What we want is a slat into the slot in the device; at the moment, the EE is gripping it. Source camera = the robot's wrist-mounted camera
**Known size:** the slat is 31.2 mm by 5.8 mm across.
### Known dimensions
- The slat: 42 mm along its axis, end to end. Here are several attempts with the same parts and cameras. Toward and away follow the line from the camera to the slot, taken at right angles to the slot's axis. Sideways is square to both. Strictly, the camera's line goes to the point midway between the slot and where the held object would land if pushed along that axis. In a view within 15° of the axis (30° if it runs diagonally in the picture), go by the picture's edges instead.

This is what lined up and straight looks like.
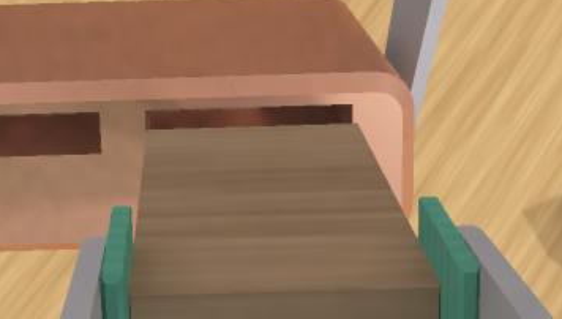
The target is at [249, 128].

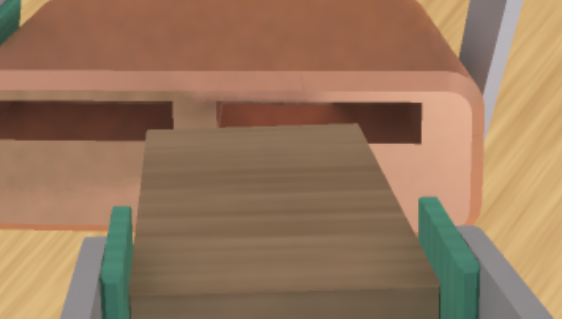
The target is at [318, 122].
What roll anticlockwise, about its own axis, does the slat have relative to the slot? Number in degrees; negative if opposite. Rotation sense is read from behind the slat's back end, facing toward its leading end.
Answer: 0

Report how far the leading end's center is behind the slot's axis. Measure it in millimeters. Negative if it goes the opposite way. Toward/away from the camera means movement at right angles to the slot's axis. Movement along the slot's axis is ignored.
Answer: -0.9

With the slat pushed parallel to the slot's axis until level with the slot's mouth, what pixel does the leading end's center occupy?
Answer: [253, 118]

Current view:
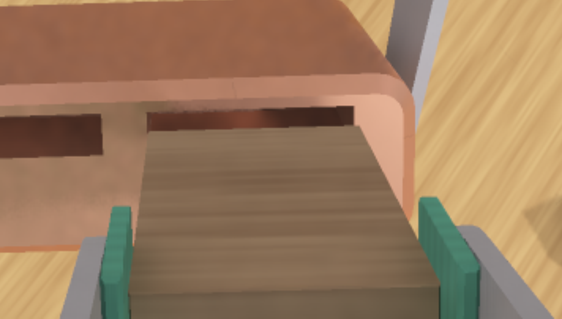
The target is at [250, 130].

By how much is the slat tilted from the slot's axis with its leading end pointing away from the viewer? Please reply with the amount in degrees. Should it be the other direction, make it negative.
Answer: +1

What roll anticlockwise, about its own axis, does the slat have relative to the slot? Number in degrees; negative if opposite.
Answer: 0

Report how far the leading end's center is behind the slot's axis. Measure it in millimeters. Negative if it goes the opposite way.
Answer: -0.1

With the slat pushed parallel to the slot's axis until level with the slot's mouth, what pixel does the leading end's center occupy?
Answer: [250, 129]

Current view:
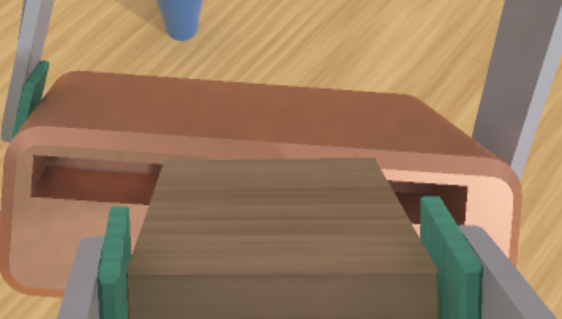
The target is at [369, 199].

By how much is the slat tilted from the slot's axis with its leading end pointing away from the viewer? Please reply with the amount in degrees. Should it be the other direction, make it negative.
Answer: +3

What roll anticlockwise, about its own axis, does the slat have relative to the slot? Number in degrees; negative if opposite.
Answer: +6

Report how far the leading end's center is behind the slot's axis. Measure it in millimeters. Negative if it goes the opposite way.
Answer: -15.1

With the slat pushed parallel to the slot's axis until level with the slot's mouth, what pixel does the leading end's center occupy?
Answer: [260, 154]

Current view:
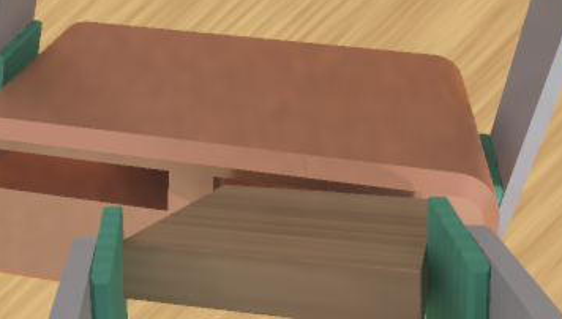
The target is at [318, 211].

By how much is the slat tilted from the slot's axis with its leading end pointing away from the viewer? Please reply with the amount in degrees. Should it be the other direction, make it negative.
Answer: +19

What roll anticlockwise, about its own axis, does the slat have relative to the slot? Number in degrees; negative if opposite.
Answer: +6

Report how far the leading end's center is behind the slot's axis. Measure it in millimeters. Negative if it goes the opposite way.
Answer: -1.6

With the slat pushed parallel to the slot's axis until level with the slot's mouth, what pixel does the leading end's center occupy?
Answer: [327, 203]

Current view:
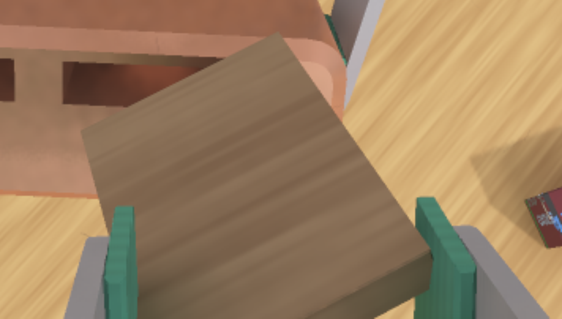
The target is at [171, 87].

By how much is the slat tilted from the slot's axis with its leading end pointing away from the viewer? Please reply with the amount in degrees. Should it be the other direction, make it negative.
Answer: -10

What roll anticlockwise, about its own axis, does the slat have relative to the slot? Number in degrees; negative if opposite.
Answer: +26

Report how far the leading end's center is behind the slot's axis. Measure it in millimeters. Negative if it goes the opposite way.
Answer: -1.0

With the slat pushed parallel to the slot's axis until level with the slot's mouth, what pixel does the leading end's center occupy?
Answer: [186, 82]

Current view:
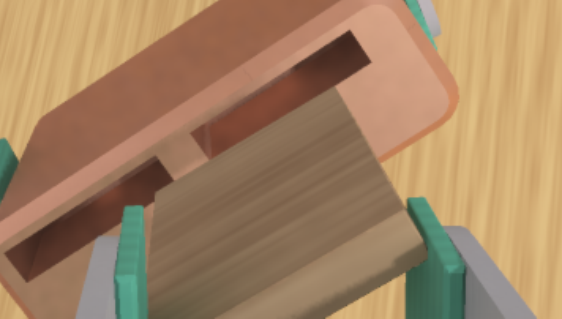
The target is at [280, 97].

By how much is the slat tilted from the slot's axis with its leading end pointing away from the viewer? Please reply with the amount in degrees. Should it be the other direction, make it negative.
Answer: +3

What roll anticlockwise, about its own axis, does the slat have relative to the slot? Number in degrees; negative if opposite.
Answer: -2

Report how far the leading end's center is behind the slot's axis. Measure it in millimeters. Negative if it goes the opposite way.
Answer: +0.8

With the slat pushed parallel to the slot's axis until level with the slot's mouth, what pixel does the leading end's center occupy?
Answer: [246, 110]

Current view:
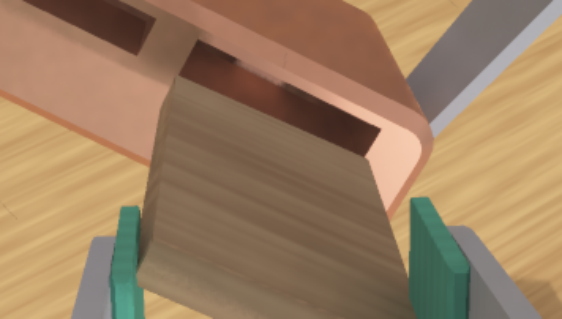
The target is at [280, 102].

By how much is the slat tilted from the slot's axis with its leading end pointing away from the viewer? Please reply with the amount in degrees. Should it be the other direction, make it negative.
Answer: 0

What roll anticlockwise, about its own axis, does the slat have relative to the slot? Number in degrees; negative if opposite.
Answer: +2

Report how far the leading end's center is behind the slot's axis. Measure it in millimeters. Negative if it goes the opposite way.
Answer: +1.1

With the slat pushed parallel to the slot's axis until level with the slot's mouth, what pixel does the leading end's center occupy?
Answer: [262, 111]
